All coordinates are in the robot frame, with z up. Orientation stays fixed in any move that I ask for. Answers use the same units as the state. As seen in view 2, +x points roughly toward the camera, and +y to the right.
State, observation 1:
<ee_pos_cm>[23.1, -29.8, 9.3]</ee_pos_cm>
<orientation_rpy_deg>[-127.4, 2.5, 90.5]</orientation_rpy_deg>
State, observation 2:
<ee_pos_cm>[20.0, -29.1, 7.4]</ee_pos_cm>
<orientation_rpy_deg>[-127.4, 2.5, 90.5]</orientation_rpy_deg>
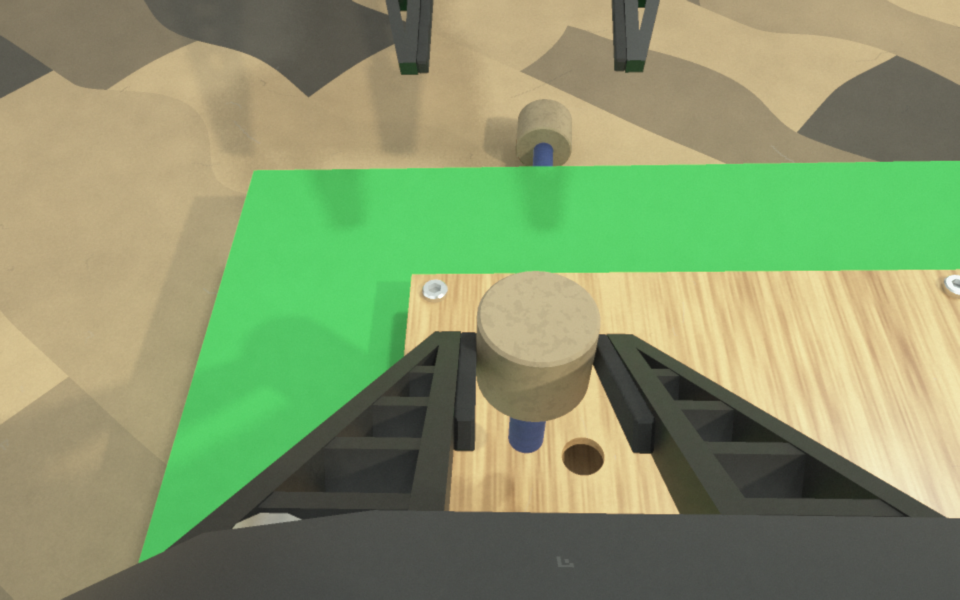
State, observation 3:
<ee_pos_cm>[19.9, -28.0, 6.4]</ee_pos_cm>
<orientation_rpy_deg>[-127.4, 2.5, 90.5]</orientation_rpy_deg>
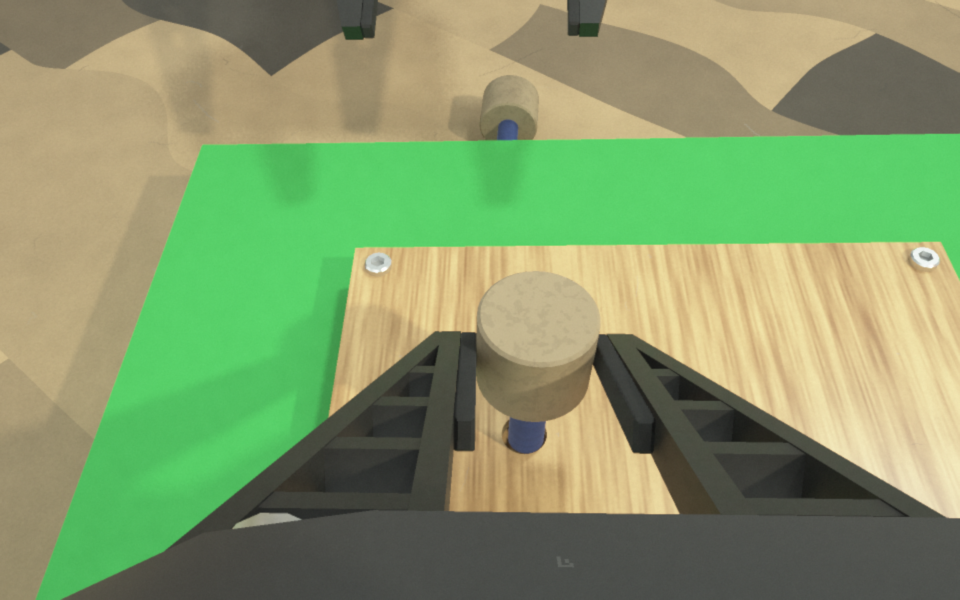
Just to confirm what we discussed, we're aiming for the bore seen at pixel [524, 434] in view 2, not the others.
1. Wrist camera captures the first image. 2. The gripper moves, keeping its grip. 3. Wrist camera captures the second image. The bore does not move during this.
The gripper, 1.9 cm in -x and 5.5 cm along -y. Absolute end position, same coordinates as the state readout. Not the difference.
[18.0, -33.5, 6.4]

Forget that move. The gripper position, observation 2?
[20.0, -29.1, 7.4]
